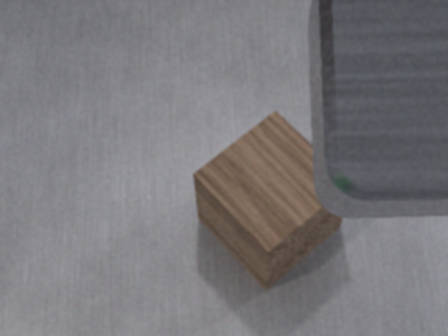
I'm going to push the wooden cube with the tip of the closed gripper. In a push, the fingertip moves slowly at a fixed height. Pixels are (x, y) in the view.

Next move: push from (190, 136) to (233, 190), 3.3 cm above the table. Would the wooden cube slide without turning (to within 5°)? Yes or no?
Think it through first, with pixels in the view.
In the view, it goes mostly down.
The center of mass is at (270, 201). Projected to the push's height, it's at (271, 192).
The push's line passes left of the center of mass.
Pushing down, left of the center of mass, turns it counterclockwise.
Answer: No
